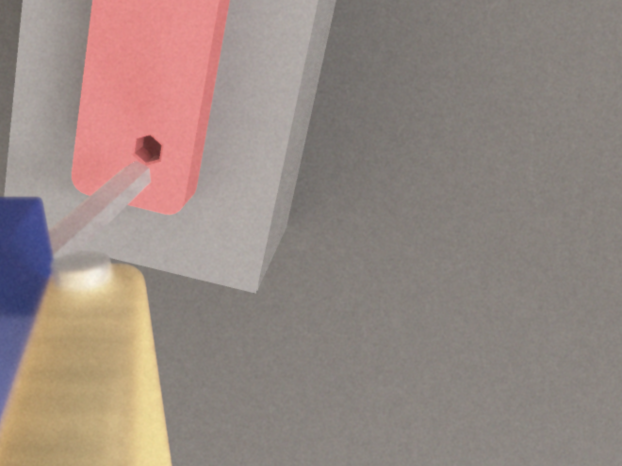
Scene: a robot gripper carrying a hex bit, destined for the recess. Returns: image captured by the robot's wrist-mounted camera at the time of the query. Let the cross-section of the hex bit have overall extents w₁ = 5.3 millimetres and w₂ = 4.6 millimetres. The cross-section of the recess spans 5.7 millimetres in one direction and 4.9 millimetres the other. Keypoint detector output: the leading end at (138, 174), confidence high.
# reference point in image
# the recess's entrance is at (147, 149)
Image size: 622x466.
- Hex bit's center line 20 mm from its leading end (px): (105, 203)
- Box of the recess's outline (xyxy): [133, 135, 160, 163]
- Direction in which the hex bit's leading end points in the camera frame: [-0.01, -0.38, 0.92]
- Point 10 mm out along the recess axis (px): (132, 161)
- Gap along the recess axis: 10.4 mm
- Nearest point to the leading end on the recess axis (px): (131, 161)
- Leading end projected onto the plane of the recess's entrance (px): (153, 161)
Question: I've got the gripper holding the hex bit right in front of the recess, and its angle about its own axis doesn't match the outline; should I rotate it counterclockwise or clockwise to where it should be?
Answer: Rotate it 15° clockwise.
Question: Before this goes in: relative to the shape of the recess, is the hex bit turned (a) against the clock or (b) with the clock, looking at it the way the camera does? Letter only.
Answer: a
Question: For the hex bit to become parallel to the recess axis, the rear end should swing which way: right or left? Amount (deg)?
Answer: 1° left
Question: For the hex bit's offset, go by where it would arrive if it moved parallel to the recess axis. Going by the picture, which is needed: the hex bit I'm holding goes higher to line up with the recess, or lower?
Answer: higher
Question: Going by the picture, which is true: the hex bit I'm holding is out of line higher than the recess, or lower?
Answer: lower
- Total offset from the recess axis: 2.5 mm
